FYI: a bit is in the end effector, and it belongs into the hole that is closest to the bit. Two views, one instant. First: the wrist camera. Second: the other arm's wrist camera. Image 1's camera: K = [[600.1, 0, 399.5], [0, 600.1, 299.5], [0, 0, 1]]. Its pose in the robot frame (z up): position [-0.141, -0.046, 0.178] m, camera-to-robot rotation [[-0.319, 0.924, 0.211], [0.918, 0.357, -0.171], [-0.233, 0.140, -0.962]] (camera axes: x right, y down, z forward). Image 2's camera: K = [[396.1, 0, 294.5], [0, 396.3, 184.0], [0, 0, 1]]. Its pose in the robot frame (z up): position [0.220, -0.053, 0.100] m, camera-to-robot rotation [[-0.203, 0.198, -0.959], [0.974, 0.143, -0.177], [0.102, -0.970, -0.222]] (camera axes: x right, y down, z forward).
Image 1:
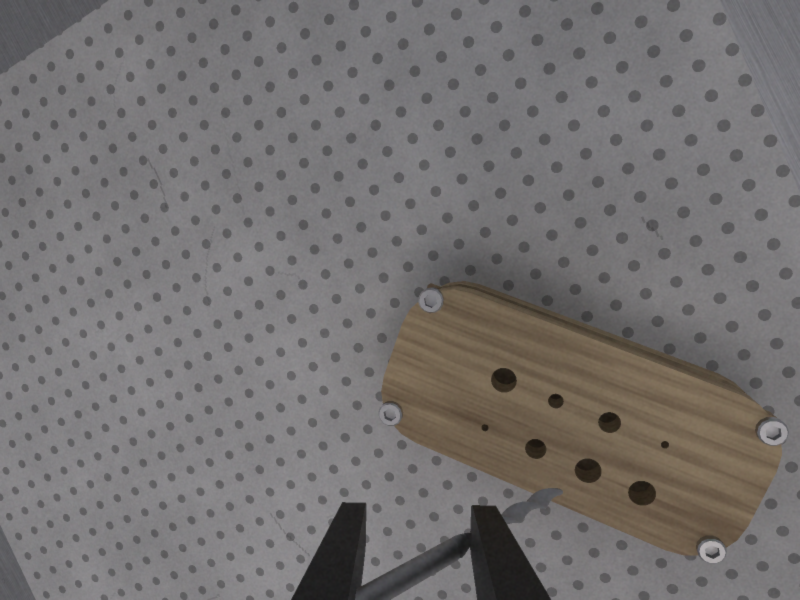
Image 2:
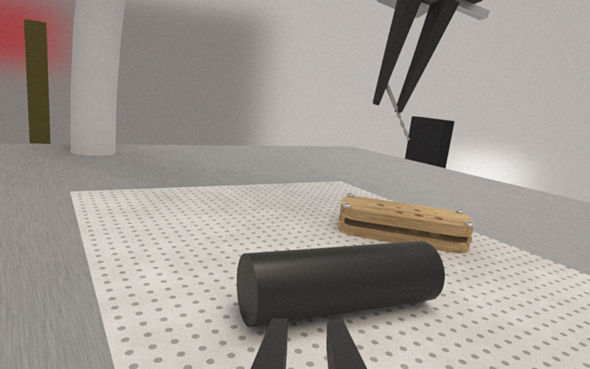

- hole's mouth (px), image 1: x=555, y=401
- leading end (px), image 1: x=555, y=491
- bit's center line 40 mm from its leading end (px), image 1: x=393, y=582
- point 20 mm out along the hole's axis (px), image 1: x=557, y=427
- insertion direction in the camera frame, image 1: [0.23, -0.14, 0.96]
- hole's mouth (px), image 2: x=398, y=207
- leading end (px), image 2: x=408, y=139
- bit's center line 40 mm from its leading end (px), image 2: x=389, y=91
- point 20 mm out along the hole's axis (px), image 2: x=402, y=183
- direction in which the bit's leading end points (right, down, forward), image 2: [0.42, 0.88, 0.23]
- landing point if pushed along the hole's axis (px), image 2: x=397, y=207
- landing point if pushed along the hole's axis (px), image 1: x=552, y=399
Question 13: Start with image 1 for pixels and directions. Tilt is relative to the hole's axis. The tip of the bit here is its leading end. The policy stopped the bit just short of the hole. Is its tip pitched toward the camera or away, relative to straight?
Its tip is pitched away from the camera.
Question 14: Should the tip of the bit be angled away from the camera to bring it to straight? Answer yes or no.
no
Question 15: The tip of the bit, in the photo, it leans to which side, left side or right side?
right
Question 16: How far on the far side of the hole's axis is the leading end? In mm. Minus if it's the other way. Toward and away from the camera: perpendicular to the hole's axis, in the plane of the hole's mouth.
-0.5
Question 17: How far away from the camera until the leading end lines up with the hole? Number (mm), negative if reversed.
0.5
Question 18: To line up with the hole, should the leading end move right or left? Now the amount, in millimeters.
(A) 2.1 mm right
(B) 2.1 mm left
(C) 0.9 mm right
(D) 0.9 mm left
C
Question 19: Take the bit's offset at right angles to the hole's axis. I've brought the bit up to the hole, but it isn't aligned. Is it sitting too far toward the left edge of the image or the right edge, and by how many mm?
The left edge, 0.9 mm
